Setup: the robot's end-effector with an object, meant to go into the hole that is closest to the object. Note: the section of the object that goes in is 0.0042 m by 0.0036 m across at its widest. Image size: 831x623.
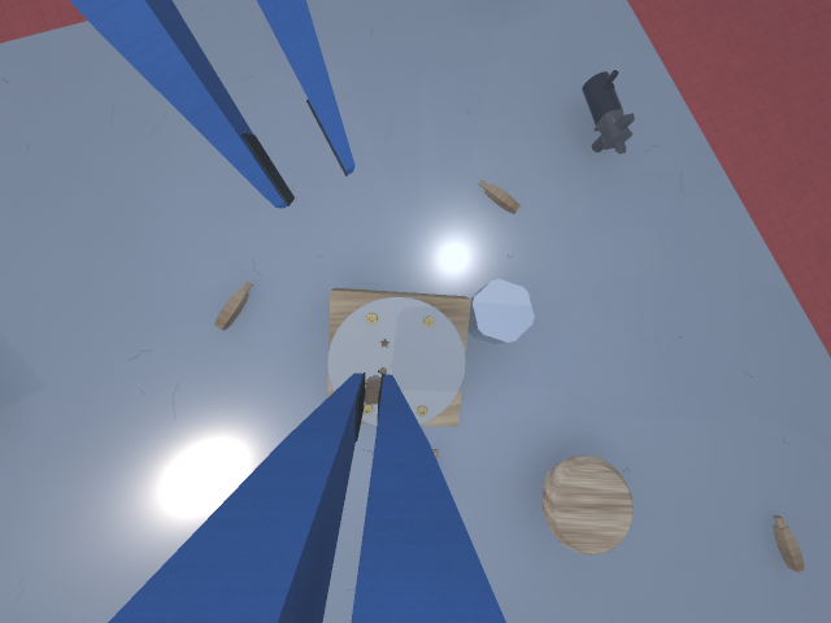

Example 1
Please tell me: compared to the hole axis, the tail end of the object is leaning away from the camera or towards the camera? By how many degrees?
towards, 7°

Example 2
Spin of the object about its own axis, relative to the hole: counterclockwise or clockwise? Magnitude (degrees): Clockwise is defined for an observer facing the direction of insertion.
Hard to tell from this view: somewhere between 29° clockwise and 10° counterclockwise. I'd look again from closer, or from another side.

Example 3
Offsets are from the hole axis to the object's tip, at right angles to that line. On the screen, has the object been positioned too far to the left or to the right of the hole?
It has been positioned too far to the left.

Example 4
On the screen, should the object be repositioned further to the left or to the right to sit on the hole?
It should be repositioned further to the right.

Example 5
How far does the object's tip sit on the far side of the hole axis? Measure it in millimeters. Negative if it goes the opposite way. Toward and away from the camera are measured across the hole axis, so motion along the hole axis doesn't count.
-1.4

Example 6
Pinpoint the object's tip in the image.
(375, 378)

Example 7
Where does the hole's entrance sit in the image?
(383, 371)

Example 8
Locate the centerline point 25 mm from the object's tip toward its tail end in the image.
(372, 395)

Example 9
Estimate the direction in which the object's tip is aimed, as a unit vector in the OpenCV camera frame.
[-0.09, -0.06, 0.99]

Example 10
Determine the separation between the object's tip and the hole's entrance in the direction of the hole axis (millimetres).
14.5 mm

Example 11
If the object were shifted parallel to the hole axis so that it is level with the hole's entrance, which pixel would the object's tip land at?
(377, 367)
